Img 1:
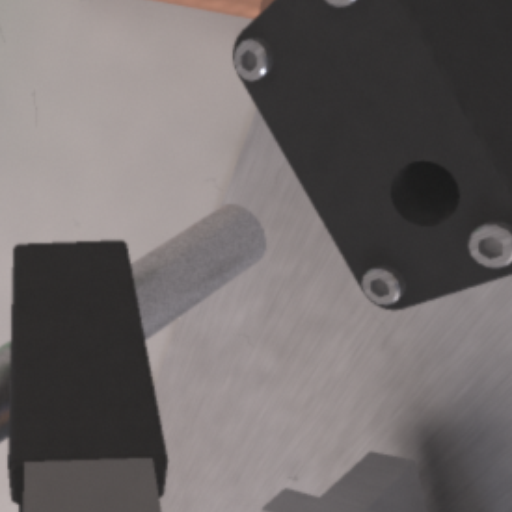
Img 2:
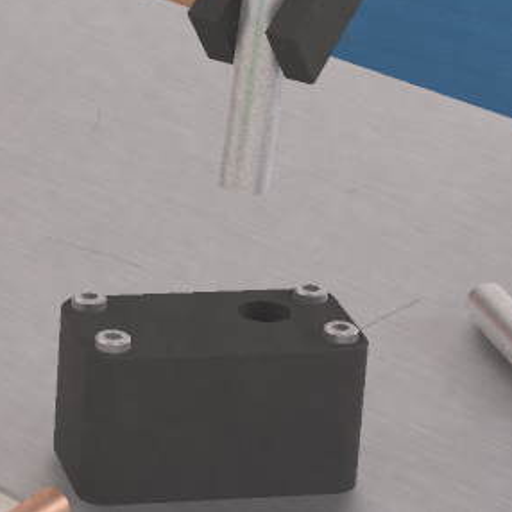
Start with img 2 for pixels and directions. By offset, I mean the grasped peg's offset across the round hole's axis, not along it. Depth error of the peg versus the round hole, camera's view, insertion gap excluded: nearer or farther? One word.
nearer
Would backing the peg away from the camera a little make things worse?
No
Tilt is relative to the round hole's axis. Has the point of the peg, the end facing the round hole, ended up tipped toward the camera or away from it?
Away from it
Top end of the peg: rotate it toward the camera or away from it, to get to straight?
Away
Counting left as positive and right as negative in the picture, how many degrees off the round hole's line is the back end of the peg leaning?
-4°
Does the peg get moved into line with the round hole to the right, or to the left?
right
